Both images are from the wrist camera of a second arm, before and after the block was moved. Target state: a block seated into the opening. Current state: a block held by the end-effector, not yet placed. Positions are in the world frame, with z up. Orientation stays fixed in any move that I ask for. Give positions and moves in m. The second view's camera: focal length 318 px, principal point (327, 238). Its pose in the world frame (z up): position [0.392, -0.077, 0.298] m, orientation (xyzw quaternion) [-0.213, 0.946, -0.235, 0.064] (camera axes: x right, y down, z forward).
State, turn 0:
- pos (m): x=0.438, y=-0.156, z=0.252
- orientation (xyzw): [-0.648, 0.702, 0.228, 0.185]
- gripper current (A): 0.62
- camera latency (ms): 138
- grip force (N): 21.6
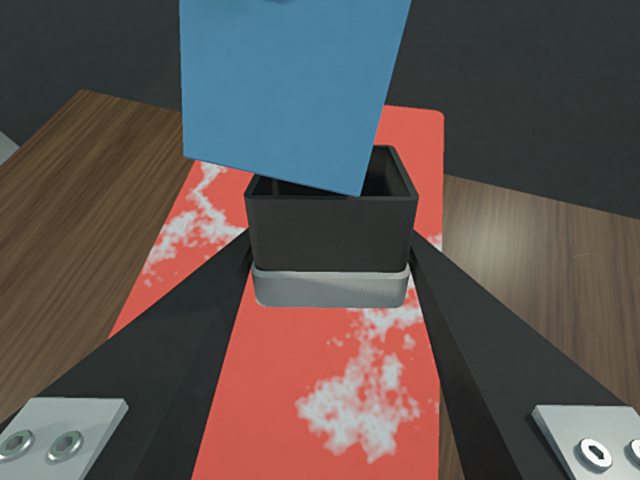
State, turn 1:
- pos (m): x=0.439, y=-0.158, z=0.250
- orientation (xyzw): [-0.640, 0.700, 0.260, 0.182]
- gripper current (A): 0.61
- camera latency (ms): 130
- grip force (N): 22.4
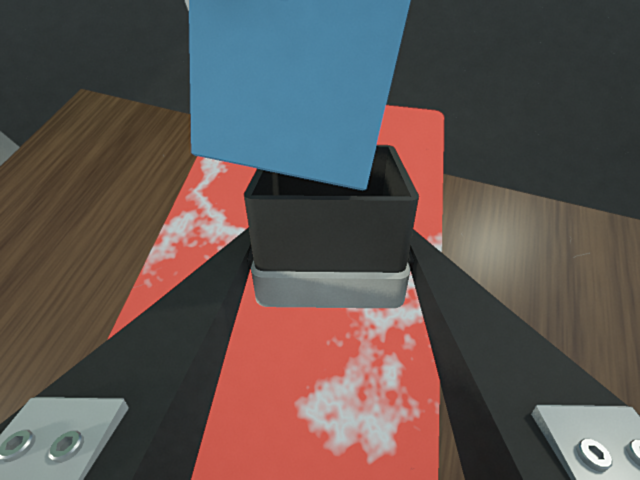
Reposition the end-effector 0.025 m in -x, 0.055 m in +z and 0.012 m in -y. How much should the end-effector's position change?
x=-0.025, y=-0.012, z=0.055
